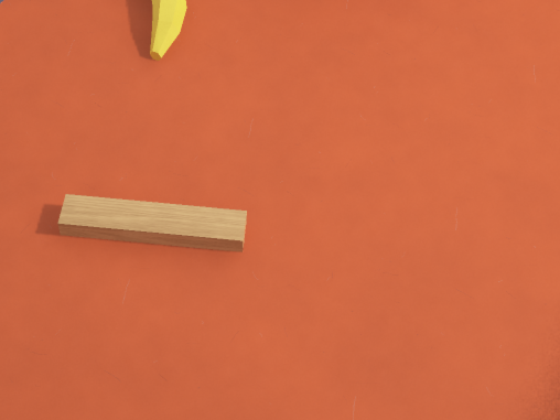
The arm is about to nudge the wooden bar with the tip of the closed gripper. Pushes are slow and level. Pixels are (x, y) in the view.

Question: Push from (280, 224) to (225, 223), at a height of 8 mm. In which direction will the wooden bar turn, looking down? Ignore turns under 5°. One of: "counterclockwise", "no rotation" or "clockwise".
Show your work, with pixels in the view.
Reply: In the view, it goes mostly left.
The center of mass is at (153, 222).
The push's line passes through the center of mass.
Pushing left, through the center of mass, slides it with almost no turn.
Answer: no rotation
